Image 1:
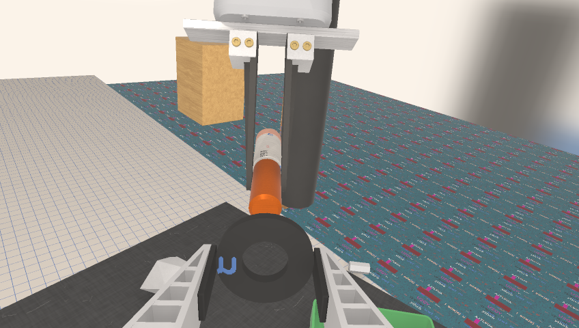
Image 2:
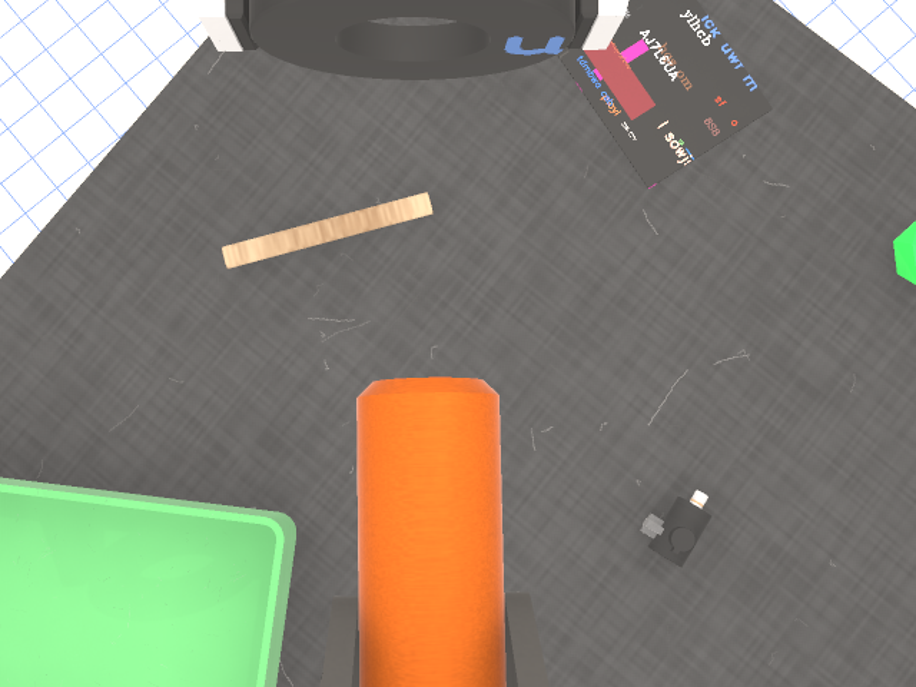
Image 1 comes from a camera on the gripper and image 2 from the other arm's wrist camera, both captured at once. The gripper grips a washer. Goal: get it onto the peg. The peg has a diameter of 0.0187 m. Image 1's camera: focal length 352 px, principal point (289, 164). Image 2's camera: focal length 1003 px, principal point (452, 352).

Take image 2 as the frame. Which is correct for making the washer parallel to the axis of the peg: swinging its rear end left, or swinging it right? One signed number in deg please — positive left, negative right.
0
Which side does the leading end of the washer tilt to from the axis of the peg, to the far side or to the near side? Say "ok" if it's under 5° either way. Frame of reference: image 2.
Far side
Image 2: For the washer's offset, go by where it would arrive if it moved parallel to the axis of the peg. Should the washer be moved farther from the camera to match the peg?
Yes
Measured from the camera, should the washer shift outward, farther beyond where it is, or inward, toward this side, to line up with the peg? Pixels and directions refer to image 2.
Outward
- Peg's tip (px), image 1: (265, 210)
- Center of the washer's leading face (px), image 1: (265, 255)
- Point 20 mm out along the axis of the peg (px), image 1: (264, 232)
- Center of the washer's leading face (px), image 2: (413, 41)
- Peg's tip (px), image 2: (427, 381)
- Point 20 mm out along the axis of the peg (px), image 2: (425, 231)
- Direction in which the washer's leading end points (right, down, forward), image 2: [0.01, 1.00, 0.03]
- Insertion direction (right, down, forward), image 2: [0.02, 0.99, -0.10]
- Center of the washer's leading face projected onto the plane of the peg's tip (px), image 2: (418, 378)
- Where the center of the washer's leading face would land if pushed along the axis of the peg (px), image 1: (267, 202)
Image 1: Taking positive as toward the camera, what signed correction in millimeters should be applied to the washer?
-5.3 mm
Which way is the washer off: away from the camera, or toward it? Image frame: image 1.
toward
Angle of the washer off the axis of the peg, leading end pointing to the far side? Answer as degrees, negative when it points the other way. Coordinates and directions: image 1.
+7
